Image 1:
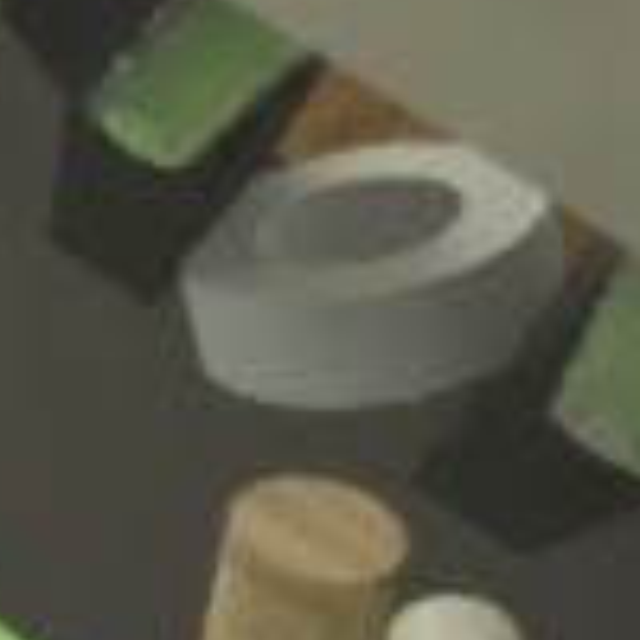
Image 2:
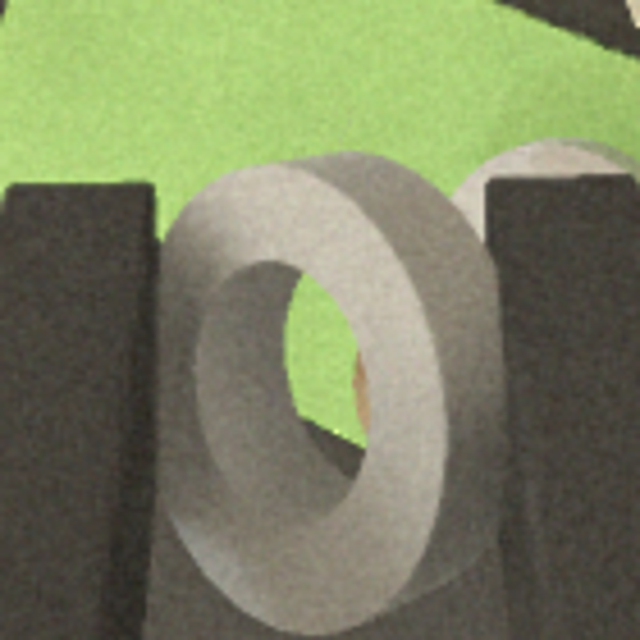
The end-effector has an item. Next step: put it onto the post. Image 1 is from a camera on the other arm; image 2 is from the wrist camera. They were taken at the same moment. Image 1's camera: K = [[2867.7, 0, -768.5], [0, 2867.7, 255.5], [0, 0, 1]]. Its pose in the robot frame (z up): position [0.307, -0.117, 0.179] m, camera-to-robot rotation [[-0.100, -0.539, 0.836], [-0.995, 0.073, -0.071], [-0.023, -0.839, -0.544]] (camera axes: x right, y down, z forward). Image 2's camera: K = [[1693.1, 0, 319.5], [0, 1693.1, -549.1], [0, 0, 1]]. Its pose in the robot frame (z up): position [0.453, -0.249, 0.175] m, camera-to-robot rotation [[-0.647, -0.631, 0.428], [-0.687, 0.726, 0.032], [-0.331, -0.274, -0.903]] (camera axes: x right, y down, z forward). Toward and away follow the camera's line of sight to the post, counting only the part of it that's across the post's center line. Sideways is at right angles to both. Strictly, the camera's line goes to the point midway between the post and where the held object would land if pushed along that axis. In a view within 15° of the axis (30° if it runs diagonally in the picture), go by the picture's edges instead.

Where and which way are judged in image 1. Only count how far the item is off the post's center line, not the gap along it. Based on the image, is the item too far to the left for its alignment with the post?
No

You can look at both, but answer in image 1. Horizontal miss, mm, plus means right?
1.0 mm

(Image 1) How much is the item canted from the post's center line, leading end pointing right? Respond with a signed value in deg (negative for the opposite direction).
22

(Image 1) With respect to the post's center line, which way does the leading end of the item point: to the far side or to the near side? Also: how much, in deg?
Near side, 3°

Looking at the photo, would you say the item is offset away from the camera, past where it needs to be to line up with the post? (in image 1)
Yes
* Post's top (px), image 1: [317, 528]
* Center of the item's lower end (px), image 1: [381, 324]
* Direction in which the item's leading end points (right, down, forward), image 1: [0.33, 0.89, 0.33]
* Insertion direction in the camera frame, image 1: [0.02, 0.84, 0.54]
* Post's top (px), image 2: [435, 390]
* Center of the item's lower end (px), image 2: [367, 362]
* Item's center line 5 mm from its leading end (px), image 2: [313, 379]
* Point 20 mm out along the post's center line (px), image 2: [340, 470]
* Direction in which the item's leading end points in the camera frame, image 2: [0.66, 0.20, 0.73]
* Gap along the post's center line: 14.8 mm
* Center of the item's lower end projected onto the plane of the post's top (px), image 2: [434, 316]
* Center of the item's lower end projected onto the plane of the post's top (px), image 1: [340, 496]
